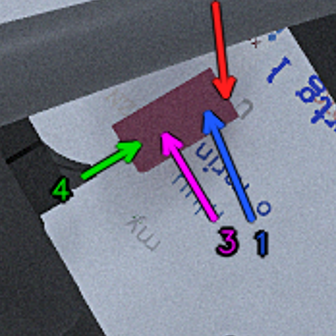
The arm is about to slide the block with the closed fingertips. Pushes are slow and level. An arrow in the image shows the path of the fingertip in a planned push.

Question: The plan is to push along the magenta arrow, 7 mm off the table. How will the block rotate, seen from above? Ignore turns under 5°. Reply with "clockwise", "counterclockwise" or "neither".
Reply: clockwise
